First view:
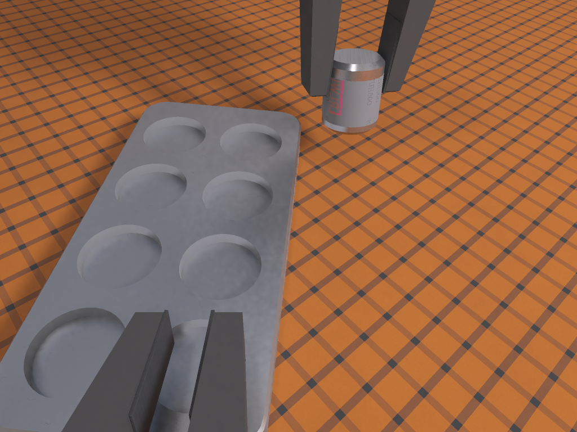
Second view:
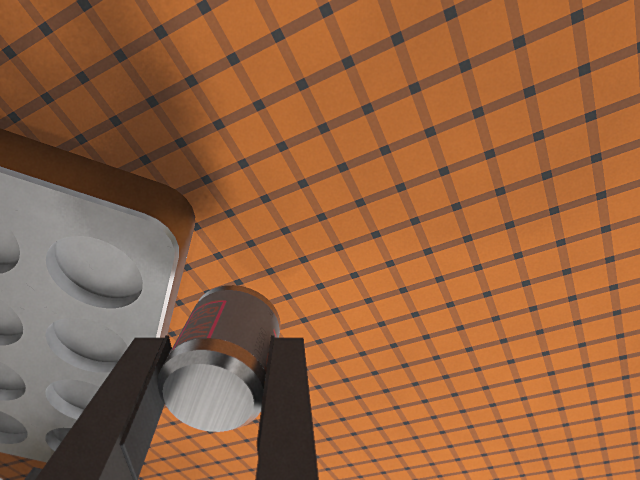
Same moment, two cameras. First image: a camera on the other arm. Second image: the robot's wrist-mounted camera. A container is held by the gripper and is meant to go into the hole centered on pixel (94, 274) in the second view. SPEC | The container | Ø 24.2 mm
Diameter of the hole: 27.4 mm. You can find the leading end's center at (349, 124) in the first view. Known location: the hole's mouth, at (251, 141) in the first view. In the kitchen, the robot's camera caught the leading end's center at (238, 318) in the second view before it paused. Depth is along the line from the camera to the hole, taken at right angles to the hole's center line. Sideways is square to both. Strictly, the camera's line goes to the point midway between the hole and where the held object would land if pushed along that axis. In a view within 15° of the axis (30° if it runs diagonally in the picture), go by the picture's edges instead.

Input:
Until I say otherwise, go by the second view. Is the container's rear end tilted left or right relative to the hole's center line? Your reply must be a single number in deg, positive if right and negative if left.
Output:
-5
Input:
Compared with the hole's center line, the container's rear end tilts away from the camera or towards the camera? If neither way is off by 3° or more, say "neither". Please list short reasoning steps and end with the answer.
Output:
If it were straight, the container would be seen about 48° from end-on
It's seen about 39° from end-on
Its rear end leans 48 - 39 = 9° towards the camera, so its leading end points away from the camera
Answer: towards
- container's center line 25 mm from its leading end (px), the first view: (354, 67)
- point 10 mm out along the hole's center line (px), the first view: (250, 122)
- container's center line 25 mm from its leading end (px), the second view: (214, 383)
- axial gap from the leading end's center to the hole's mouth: 7.9 mm
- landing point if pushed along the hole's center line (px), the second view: (244, 298)
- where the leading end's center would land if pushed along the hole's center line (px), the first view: (346, 138)
